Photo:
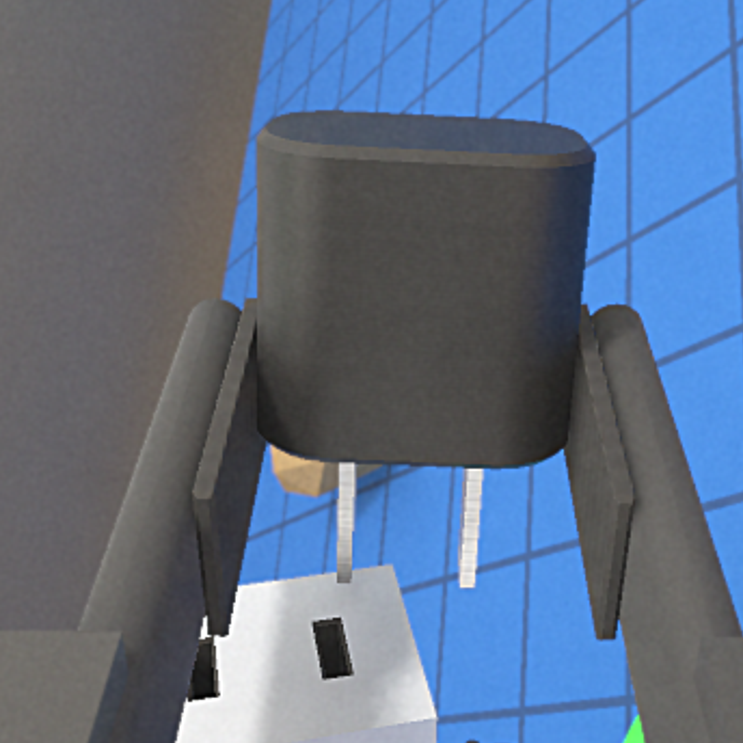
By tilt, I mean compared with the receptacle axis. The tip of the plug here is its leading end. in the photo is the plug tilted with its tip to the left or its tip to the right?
left

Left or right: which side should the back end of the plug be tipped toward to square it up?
Left

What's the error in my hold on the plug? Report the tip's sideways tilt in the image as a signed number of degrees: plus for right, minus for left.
-3°

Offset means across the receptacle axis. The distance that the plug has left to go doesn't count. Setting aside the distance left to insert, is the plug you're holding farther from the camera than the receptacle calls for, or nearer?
Farther

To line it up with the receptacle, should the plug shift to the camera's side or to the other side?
the camera's side

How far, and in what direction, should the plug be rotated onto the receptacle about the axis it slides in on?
13 degrees counterclockwise

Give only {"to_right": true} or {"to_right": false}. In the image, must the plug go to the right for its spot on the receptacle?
{"to_right": false}

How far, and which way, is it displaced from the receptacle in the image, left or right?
14.2 mm right

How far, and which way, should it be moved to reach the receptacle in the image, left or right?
14.2 mm left

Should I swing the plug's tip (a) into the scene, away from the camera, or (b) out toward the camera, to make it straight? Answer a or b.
a
